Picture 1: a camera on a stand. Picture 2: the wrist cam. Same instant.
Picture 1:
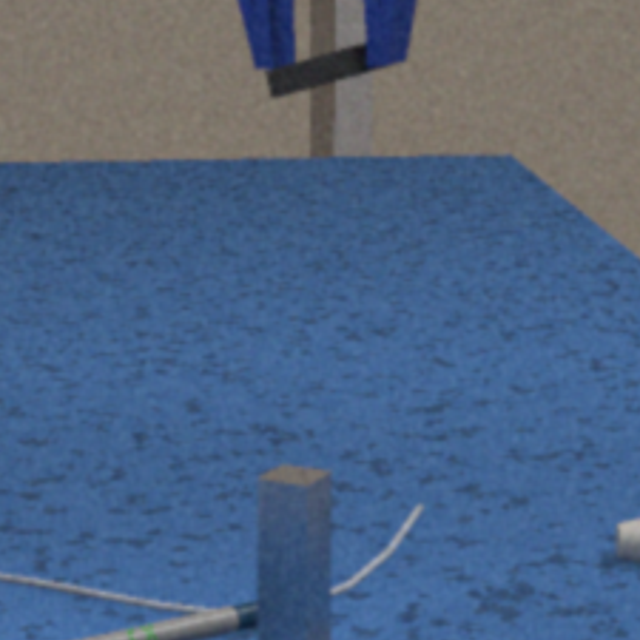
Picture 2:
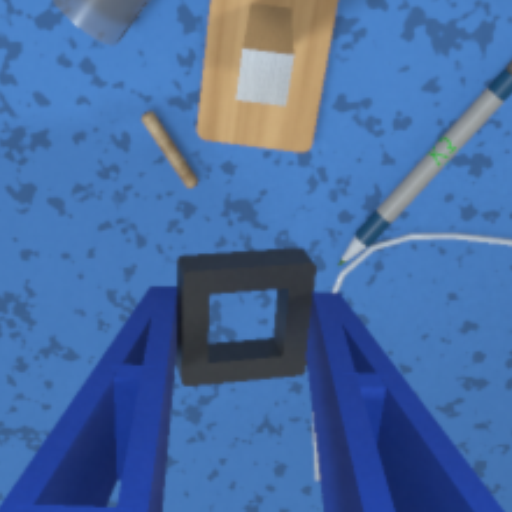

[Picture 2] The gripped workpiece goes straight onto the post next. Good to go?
No. Swing the gripped workpiece's back end 16 deg left, pivoting on its leading end. Roll it 5 deg clockwise, as seen from its back end. Shift the gripped workpiece 1.6 mm right and 17.5 mm toward the camera. Then push it straight on.
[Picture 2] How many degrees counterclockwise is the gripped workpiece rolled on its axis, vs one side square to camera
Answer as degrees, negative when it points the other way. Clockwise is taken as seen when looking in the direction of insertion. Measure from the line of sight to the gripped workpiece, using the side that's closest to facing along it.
-25
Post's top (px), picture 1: [294, 474]
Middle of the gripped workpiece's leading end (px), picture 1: [333, 82]
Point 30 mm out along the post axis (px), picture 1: [294, 348]
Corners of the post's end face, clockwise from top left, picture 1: [256, 478], [282, 464], [332, 471], [306, 486]
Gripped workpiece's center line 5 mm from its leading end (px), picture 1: [327, 60]
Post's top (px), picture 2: [264, 77]
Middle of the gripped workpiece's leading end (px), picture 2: [238, 308]
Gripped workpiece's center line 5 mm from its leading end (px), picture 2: [245, 322]
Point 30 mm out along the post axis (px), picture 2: [262, 112]
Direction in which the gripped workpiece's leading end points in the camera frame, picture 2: [-0.20, -0.50, 0.85]
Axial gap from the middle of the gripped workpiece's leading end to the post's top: 87.8 mm
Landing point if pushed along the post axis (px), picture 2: [253, 144]
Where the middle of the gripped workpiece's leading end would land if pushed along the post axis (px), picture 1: [330, 456]
